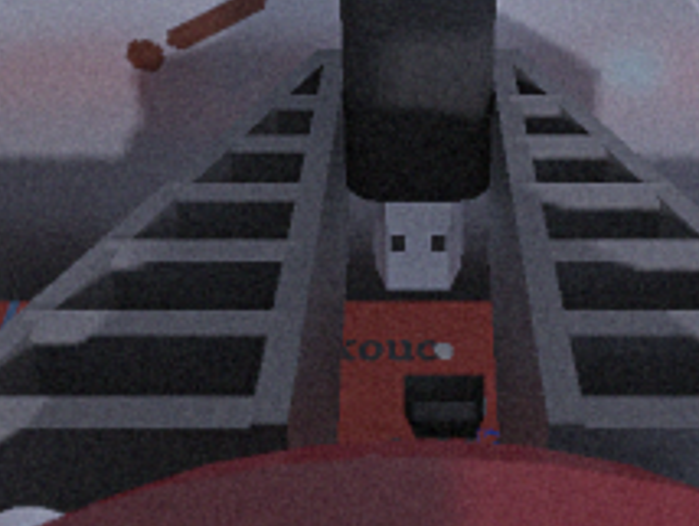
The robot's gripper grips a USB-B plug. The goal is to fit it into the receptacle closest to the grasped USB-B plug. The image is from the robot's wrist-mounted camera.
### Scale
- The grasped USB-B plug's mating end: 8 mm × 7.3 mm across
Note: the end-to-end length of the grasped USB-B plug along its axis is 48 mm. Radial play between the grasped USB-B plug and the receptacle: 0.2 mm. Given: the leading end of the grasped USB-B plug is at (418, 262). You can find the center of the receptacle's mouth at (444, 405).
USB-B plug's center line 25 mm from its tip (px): (418, 38)
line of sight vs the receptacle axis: 38.8 deg
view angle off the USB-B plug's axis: 46.1 deg
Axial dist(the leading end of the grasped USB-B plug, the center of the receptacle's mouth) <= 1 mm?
no
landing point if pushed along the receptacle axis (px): (417, 407)
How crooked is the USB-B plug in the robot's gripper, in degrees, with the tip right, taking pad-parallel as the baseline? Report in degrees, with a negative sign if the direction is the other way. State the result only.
0.0
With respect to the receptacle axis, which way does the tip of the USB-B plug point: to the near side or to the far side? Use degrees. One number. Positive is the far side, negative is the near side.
-1.3
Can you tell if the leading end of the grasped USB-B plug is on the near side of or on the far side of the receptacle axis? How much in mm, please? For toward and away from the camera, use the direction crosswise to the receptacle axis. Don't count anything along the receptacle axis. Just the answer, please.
near side, 0.3 mm
